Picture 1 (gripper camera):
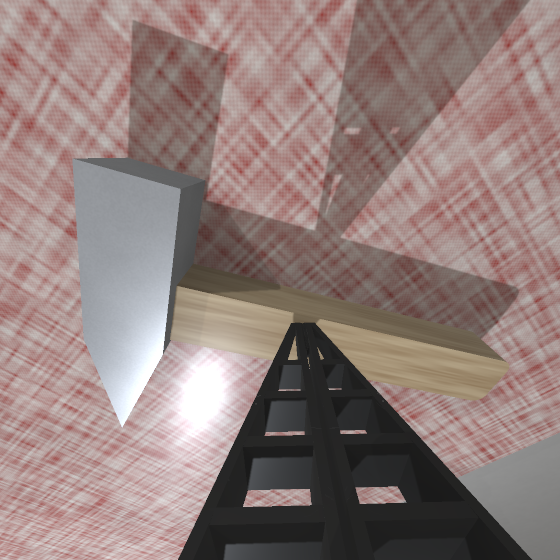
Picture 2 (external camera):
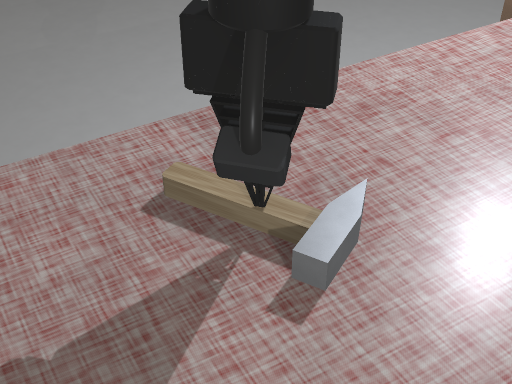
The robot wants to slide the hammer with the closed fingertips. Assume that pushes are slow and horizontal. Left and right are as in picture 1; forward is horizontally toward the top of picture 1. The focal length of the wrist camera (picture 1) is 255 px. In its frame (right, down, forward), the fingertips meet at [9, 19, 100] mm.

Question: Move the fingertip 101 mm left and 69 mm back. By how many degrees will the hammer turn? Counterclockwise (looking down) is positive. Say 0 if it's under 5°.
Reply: 0
